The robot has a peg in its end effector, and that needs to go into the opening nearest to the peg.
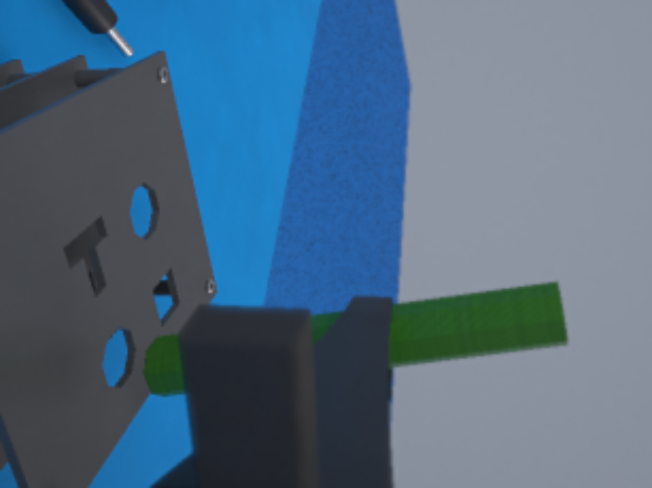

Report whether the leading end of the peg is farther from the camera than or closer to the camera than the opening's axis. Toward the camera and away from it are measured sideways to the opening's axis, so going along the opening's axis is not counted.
Closer
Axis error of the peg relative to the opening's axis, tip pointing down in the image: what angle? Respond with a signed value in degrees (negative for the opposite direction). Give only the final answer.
+6
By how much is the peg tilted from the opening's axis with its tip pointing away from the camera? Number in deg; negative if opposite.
+4
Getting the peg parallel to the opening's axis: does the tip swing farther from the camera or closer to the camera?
Closer
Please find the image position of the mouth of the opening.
(119, 357)
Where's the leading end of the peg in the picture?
(159, 366)
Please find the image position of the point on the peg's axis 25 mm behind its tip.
(263, 352)
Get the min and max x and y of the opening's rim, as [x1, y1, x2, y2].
[103, 327, 135, 387]
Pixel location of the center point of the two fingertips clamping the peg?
(374, 332)
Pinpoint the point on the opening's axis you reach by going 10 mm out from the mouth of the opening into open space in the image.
(160, 356)
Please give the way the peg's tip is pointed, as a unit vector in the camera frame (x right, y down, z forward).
[-0.98, 0.16, 0.11]
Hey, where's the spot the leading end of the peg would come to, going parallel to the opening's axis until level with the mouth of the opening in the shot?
(112, 367)
